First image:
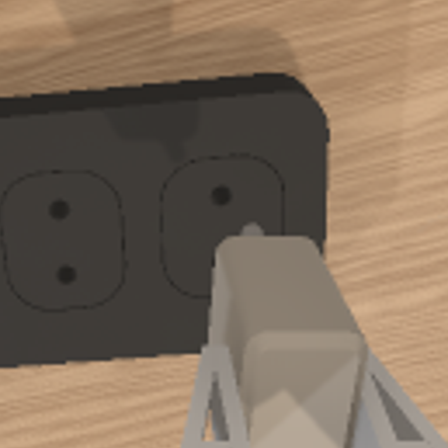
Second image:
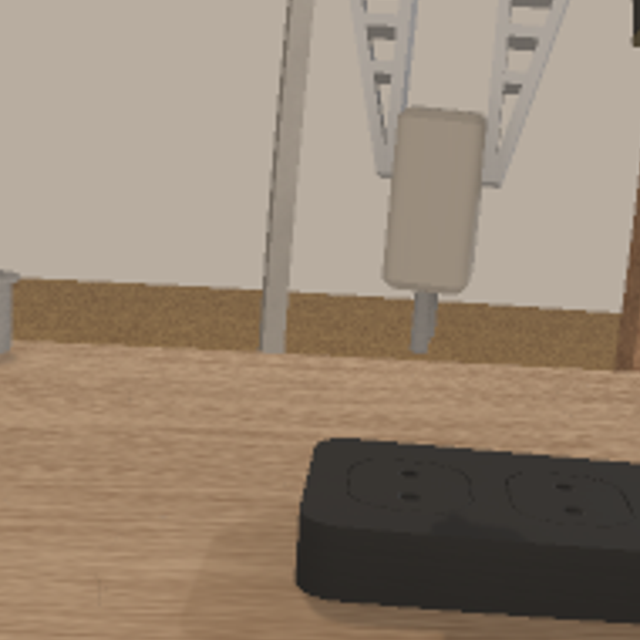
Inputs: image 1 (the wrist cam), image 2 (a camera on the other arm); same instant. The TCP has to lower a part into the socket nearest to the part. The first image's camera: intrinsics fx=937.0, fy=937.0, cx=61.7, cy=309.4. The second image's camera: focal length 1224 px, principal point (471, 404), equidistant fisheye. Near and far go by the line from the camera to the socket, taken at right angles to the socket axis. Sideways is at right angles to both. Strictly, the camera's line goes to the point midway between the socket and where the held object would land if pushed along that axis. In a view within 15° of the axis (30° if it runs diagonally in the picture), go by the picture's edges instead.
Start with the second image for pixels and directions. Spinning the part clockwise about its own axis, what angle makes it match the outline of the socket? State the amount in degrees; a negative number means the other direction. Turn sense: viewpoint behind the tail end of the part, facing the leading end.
-6

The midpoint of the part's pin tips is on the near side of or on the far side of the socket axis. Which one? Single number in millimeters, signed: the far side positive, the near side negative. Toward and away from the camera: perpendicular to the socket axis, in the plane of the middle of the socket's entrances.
-6.6

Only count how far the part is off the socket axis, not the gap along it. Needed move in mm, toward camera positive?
-6.6 mm

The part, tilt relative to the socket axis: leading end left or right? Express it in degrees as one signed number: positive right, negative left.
0

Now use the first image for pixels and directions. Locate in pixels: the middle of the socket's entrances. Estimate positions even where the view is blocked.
(222, 229)

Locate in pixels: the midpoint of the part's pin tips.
(247, 271)

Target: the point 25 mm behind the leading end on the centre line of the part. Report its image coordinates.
(266, 326)

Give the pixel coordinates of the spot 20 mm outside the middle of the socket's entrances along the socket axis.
(233, 262)

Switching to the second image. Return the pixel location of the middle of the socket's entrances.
(409, 484)

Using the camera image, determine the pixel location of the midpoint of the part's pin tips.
(422, 344)

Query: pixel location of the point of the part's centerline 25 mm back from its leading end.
(432, 244)

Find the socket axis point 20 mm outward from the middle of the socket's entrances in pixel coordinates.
(416, 411)

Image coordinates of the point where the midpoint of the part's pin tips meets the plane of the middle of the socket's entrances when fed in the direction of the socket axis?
(407, 492)

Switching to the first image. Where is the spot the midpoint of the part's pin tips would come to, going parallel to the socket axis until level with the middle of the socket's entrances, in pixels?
(224, 206)

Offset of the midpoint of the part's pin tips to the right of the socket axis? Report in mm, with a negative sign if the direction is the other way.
2.3
